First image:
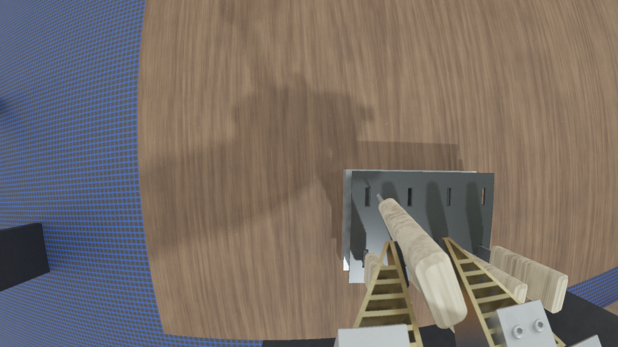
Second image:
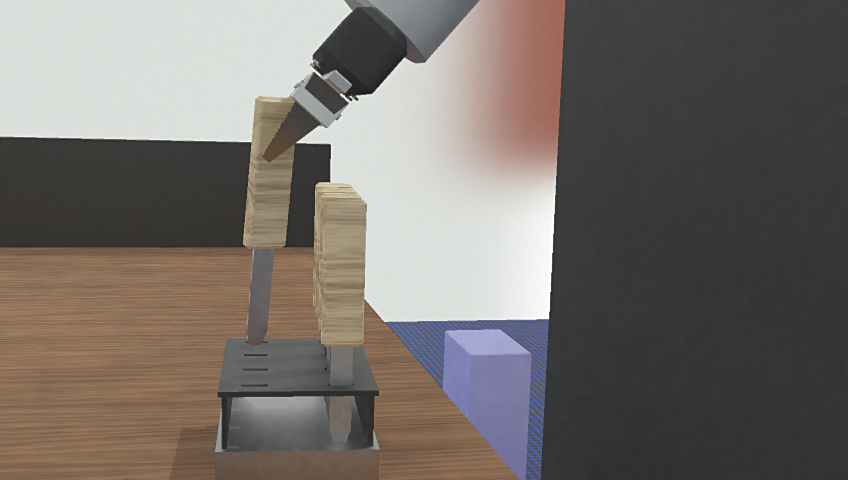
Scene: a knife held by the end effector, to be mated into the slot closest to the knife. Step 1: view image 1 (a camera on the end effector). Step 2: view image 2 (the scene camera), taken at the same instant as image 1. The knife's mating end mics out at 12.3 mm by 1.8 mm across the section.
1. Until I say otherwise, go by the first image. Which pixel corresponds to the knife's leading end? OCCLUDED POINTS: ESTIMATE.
(379, 200)
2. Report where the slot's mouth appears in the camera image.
(367, 197)
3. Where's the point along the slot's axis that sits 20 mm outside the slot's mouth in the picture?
(372, 199)
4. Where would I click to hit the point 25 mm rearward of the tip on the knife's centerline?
(385, 207)
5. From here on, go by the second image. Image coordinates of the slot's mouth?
(254, 385)
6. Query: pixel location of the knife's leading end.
(255, 344)
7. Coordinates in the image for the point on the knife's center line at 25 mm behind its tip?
(259, 301)
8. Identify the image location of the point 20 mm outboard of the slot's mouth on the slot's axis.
(255, 350)
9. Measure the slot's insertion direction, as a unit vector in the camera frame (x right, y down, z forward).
[-0.03, 0.99, 0.14]
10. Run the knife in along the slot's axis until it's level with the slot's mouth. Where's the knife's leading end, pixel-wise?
(254, 383)
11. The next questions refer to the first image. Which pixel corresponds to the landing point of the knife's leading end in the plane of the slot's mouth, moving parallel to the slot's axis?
(373, 197)
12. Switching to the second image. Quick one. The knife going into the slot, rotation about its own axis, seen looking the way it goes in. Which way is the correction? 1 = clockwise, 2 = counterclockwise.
1
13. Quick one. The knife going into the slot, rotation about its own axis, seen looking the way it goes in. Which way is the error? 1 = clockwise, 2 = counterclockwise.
2
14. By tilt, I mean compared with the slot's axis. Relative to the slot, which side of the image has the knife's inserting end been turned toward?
Left
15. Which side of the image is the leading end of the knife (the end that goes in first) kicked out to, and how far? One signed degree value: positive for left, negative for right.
4°
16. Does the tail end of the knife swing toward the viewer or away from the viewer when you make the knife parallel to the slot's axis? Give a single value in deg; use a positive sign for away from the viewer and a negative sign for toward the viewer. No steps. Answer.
+5
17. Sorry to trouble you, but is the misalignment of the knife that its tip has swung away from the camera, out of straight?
Yes
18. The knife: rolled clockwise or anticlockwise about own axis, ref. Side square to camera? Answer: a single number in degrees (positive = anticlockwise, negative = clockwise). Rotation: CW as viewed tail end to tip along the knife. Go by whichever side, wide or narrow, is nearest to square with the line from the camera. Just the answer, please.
+28
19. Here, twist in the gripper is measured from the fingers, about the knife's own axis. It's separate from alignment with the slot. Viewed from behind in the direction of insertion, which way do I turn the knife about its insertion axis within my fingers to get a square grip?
Clockwise
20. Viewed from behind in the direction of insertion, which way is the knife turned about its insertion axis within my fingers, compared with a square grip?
Anticlockwise
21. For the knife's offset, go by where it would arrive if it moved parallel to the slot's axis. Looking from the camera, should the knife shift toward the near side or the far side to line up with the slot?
Near side
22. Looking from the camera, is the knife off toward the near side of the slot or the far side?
Far side
